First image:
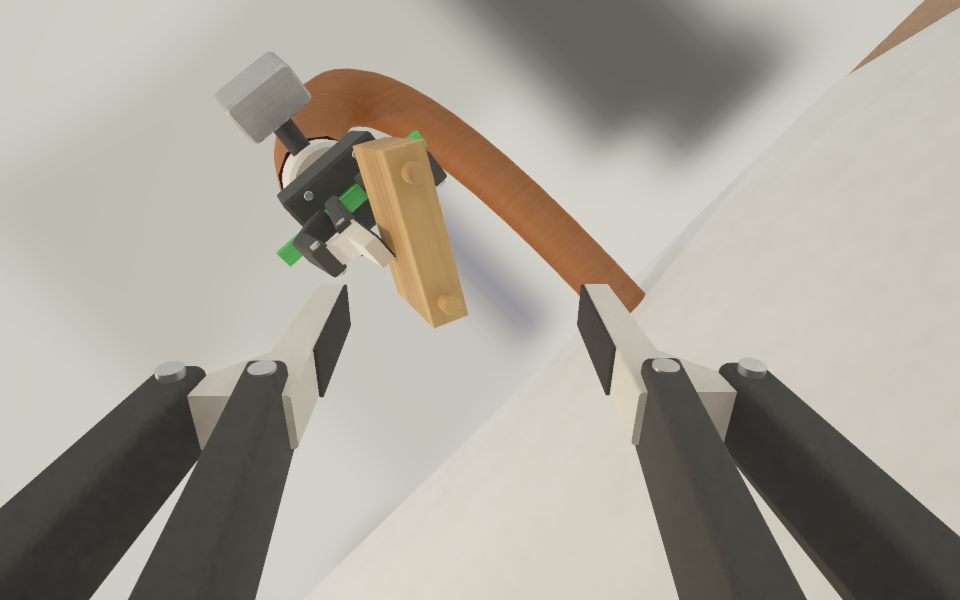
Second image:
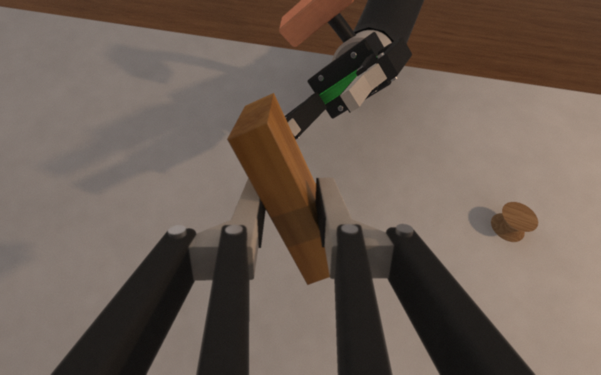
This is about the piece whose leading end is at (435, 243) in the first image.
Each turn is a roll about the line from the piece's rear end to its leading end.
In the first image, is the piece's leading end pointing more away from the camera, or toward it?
Toward

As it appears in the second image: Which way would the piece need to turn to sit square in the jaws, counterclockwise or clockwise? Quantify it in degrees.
Clockwise, 24 degrees

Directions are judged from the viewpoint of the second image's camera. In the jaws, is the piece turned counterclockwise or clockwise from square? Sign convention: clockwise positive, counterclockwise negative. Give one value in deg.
-24

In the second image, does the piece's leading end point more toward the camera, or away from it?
Away

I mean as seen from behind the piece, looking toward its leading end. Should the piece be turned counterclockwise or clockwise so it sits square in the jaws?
Clockwise

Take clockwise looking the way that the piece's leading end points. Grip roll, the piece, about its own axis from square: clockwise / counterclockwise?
Counterclockwise
